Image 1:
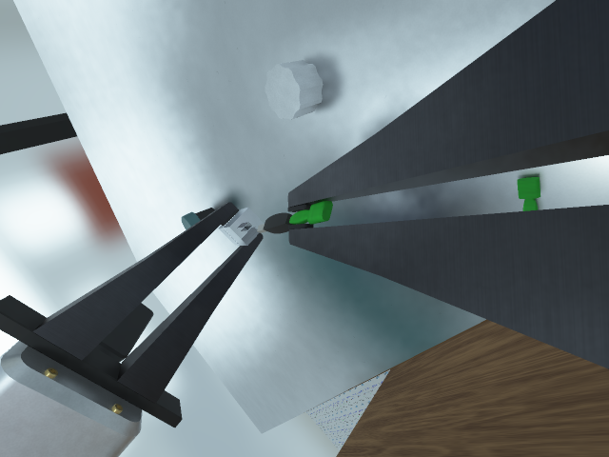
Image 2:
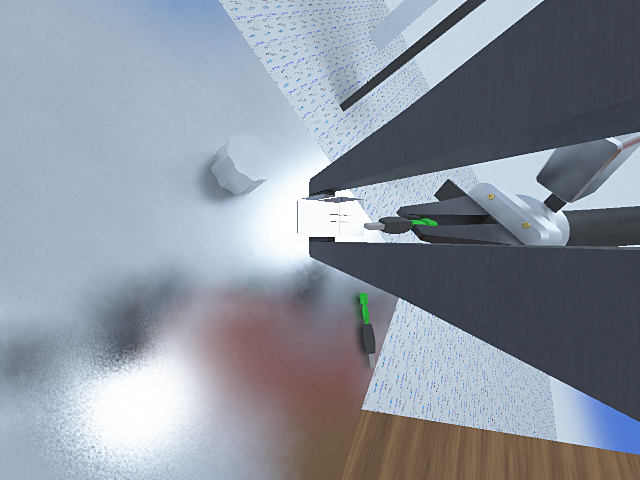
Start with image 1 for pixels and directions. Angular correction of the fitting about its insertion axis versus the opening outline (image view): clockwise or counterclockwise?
clockwise
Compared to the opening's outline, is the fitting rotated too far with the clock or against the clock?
against
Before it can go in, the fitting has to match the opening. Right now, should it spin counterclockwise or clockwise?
clockwise
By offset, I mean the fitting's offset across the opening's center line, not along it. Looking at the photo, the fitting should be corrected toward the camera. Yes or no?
Yes
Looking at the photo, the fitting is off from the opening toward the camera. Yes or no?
No
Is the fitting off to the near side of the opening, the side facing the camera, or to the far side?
far
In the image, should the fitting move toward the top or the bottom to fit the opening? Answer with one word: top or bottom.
top
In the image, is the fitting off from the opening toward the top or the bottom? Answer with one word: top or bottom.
bottom
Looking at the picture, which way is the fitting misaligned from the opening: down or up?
Down
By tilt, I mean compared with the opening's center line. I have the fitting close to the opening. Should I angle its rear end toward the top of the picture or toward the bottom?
Bottom
